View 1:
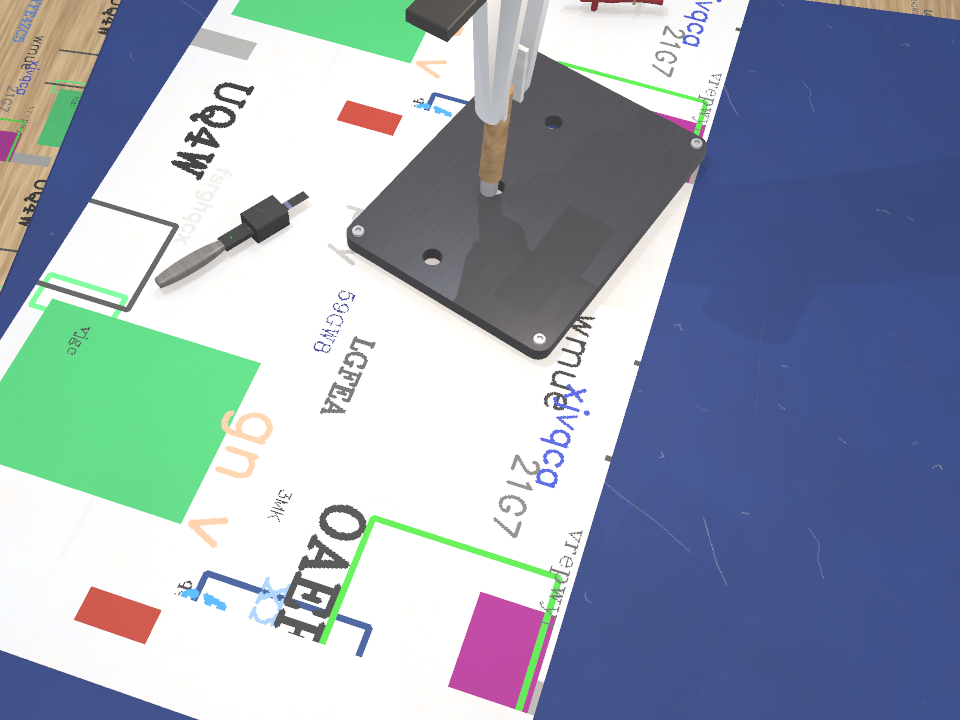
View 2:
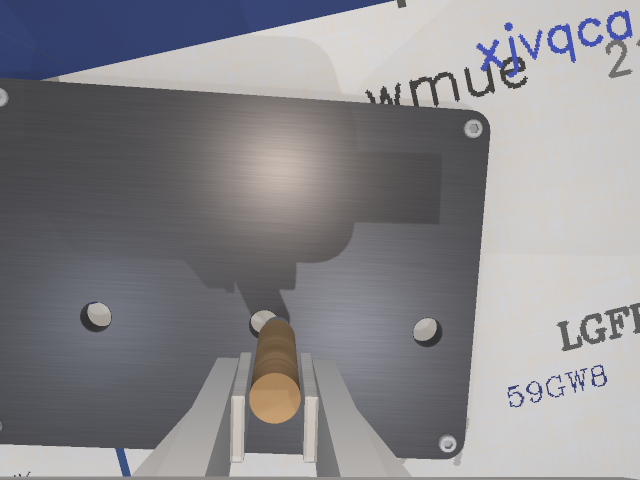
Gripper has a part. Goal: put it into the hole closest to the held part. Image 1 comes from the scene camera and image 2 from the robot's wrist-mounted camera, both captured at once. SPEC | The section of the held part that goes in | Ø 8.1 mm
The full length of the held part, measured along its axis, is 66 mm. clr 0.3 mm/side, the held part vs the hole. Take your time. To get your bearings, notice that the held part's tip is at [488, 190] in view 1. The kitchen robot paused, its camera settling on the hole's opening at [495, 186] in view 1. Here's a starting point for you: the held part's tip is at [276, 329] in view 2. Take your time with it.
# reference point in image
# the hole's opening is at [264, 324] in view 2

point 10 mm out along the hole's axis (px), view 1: [496, 172]
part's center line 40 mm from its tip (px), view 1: [495, 131]
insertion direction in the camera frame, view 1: [-0.05, 0.52, 0.85]
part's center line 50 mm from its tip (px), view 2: [275, 376]
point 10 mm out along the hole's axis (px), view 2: [263, 332]
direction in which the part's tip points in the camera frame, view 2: [-0.06, -0.07, 1.00]
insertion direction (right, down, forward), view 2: [-0.06, -0.09, 0.99]
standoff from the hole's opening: 0.3 mm
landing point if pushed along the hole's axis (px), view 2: [276, 329]
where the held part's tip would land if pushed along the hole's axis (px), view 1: [488, 190]
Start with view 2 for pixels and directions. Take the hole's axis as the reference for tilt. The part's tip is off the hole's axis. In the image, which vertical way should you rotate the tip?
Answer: Up
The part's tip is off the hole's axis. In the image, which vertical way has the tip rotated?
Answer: Down
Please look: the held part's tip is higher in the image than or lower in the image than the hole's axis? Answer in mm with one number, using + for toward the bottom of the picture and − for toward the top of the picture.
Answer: 1.5
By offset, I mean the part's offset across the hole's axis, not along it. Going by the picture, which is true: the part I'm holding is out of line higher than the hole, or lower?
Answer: lower
